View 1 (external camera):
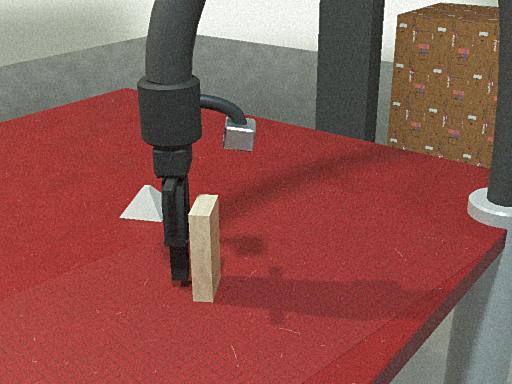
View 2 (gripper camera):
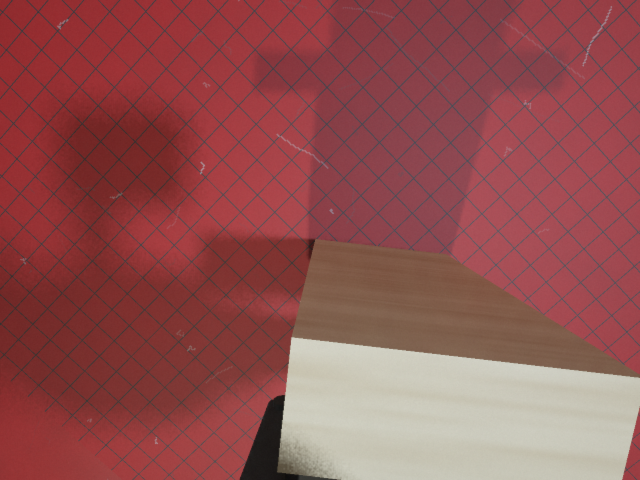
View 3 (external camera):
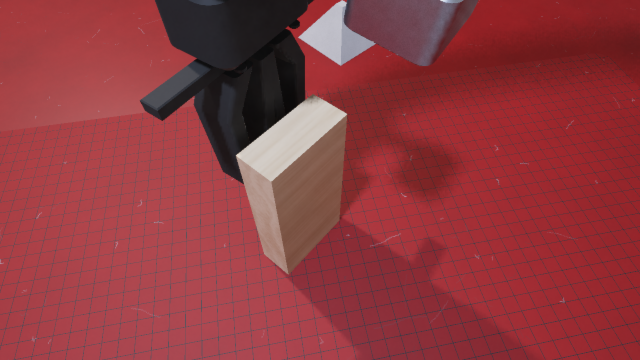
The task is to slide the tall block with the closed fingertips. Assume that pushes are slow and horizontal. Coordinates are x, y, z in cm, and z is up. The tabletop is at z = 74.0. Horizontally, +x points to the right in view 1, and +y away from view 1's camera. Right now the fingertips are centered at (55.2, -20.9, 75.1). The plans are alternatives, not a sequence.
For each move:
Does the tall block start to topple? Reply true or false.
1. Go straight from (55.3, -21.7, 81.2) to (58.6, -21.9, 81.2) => true
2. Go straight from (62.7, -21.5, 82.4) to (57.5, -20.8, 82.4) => true
